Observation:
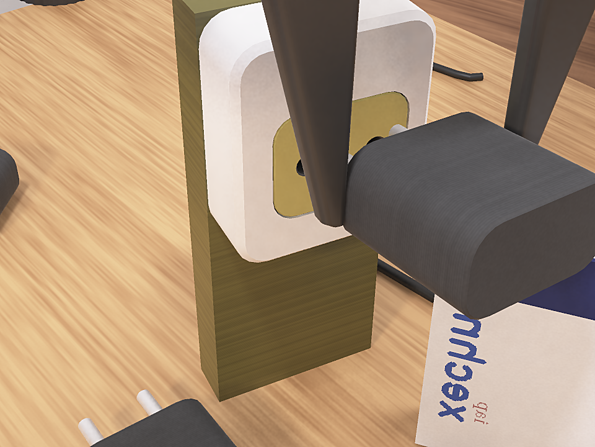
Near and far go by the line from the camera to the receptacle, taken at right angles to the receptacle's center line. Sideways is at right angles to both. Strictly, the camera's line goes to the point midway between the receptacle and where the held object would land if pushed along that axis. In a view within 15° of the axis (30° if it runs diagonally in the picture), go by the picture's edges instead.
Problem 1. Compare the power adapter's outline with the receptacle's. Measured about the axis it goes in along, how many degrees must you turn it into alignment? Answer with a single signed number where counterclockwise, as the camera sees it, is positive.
+3.1 degrees
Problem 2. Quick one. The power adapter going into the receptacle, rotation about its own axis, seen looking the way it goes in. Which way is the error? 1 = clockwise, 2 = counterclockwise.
1
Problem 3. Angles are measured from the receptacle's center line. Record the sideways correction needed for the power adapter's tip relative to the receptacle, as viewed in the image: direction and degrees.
Right, 10.3°
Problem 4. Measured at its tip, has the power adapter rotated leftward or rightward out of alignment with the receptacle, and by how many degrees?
Leftward, 10.3°
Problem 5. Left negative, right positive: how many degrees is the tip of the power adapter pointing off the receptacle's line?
-10.3°
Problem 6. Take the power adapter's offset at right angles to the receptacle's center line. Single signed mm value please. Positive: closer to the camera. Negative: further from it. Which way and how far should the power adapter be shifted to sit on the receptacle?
-8.7
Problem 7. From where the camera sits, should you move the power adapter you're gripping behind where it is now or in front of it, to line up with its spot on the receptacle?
Behind
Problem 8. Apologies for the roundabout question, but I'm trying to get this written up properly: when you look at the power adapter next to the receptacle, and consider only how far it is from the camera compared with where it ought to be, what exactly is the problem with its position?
It's too close to the camera
